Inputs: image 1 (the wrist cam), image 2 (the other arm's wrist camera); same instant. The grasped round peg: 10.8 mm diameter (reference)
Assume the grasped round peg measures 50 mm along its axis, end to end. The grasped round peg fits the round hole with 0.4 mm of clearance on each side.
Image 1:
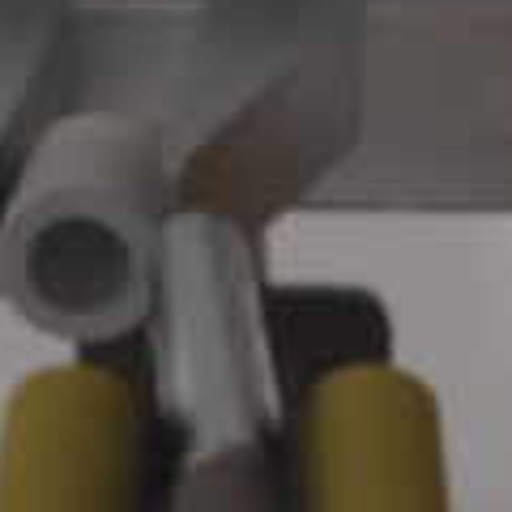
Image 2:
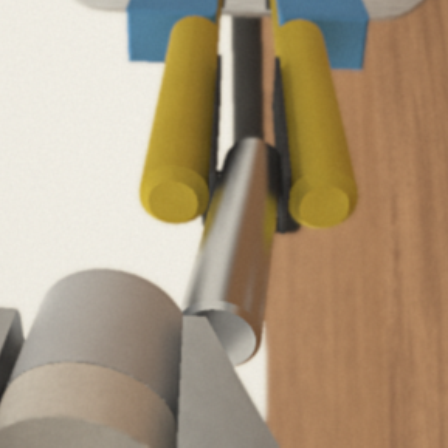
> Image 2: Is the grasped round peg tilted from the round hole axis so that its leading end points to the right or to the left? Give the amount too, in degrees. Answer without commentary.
left, 6 degrees

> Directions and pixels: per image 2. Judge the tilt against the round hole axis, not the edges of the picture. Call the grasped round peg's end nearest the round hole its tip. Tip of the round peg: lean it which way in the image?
Right

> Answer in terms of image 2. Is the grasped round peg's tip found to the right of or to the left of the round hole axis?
right

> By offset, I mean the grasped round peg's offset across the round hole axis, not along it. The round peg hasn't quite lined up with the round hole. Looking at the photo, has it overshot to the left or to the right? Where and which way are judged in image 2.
It has overshot to the right.

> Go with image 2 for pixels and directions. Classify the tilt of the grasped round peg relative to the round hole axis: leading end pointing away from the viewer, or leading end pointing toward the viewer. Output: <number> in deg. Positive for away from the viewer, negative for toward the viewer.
1

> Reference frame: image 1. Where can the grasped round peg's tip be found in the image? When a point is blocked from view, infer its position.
(195, 256)

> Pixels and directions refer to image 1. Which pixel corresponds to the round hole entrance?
(79, 266)

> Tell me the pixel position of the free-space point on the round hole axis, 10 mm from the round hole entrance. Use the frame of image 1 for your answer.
(68, 306)

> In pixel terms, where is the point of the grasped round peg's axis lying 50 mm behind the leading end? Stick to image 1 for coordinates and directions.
(228, 501)

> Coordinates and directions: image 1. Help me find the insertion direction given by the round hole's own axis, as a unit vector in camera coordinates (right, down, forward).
[0.00, -0.46, 0.89]

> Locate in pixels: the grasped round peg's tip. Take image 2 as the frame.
(216, 339)

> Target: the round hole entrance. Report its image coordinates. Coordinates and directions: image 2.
(112, 328)

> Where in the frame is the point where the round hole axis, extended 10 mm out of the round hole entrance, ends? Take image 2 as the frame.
(123, 281)

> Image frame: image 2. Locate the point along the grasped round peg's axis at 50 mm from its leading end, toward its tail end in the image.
(253, 164)

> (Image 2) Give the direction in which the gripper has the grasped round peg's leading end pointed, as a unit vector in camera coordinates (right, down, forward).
[-0.11, 0.31, -0.94]

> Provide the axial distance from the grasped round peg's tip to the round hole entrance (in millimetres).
0.6 mm

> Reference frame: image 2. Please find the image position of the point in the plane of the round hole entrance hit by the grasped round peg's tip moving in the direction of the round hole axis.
(216, 342)

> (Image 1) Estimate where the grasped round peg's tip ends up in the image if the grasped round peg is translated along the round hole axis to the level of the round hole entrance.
(196, 254)
